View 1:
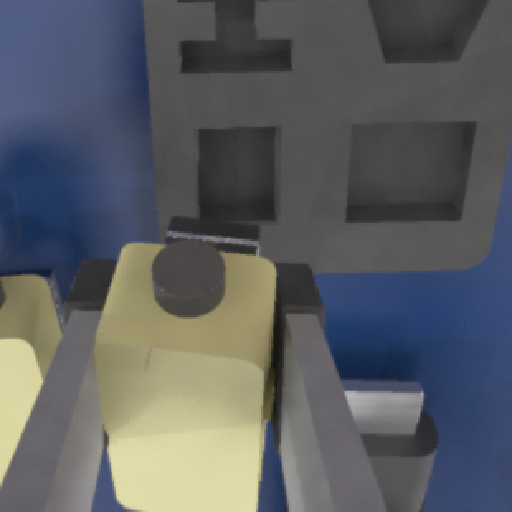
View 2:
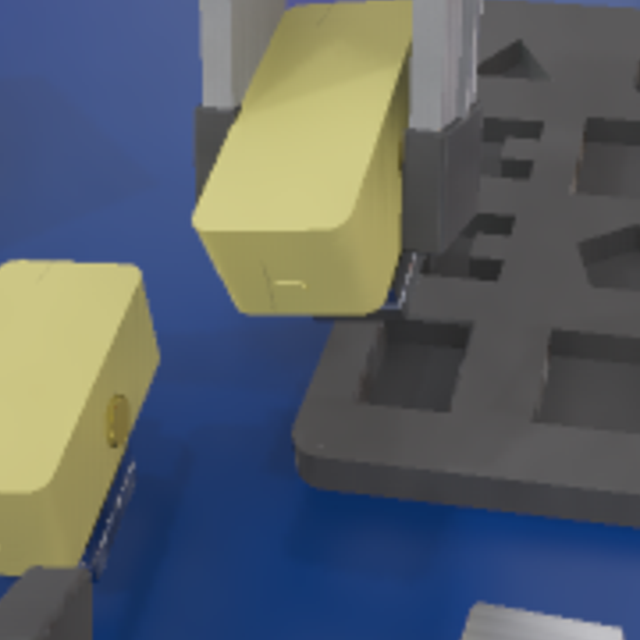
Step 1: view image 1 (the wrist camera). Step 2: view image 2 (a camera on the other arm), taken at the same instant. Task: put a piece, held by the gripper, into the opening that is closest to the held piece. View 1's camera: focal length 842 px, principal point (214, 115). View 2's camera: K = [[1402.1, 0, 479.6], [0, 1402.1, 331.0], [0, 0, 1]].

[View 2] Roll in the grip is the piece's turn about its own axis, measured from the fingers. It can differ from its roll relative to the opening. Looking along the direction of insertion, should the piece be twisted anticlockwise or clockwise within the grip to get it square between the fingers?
clockwise
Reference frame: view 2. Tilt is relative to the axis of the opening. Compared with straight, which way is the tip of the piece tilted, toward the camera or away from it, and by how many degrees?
Away from the camera, 7.5°
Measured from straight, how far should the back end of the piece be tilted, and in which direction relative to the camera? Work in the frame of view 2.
7.5°, away from the camera
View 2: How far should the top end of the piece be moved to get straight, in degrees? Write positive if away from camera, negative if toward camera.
+7.5°
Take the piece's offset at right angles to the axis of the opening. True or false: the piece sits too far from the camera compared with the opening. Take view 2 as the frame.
False
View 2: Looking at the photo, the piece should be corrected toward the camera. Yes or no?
No
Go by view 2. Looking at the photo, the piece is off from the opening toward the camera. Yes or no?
Yes
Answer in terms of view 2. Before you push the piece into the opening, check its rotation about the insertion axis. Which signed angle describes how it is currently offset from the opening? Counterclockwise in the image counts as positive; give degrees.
-1.7°
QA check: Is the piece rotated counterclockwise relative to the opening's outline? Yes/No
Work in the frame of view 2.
No
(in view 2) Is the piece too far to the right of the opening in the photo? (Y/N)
N
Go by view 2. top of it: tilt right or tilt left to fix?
right
